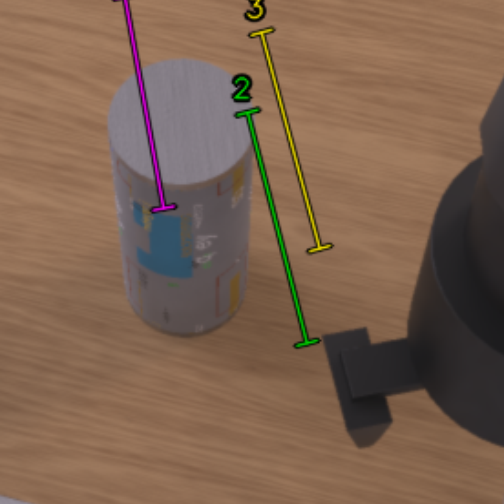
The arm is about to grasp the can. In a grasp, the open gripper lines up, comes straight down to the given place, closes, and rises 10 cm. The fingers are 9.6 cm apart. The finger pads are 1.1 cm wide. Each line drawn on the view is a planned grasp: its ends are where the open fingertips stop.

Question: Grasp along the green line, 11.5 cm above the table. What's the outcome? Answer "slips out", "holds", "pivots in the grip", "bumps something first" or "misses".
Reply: bumps something first
